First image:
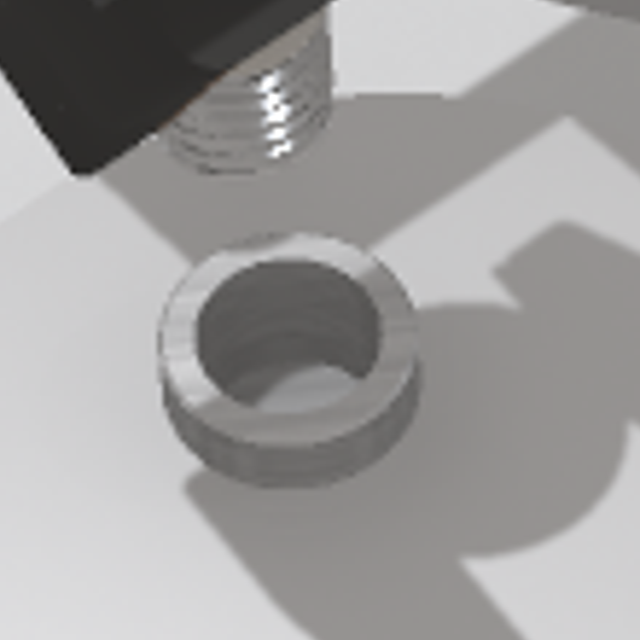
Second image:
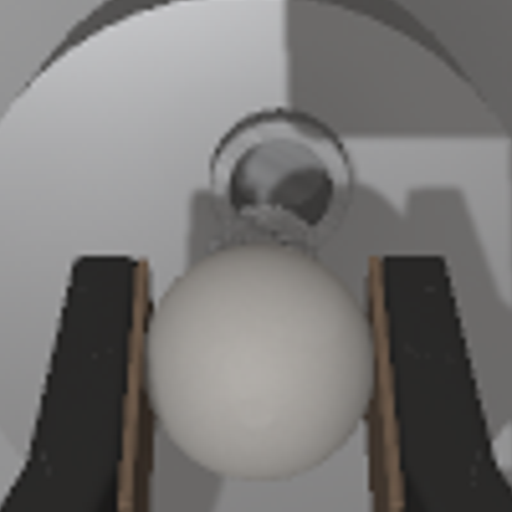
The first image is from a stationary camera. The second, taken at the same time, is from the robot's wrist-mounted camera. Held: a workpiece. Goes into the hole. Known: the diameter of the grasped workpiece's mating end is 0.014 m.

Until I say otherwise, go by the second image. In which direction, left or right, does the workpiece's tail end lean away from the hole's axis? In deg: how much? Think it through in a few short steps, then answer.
Leading end at [264, 260]
30 mm back along its center line: [258, 366]
If it were straight, that would be at [266, 363]
The difference has a component of 8.1 px left
At about 10.38 px/mm, that's 8.1 / 10.38 = 0.8 mm
Its tail end leans asin(0.8 / 30) = 2° that way, so its leading end points right
Answer: 2 deg left
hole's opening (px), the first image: [288, 335]
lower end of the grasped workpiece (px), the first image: [241, 109]
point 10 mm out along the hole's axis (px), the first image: [282, 259]
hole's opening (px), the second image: [280, 189]
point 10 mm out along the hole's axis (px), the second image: [281, 210]
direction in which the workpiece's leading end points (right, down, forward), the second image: [0.05, -0.21, 0.98]
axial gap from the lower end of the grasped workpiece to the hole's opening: 30.7 mm
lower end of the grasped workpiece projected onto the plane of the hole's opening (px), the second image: [263, 186]
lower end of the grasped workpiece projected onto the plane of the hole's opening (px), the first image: [260, 349]
